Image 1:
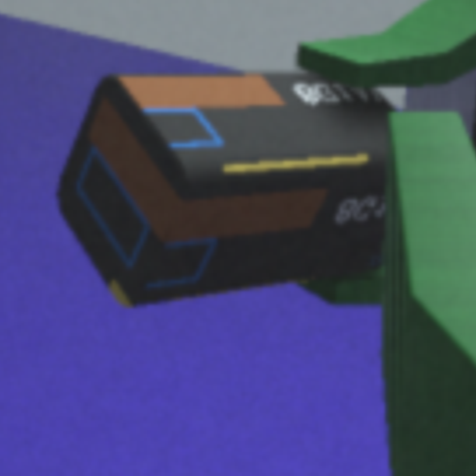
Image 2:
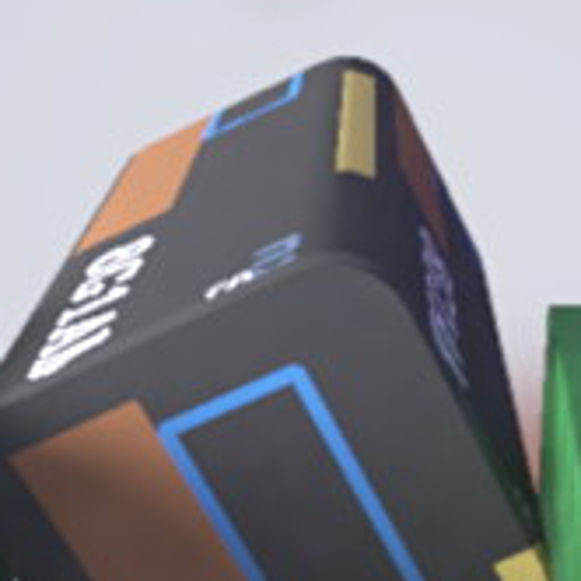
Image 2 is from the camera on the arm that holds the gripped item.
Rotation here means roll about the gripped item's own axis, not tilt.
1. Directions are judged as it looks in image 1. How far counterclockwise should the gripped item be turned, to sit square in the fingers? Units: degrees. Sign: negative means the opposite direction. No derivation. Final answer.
+25
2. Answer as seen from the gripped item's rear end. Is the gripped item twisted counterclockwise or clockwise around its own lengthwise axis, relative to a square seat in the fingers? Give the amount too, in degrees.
25° counterclockwise
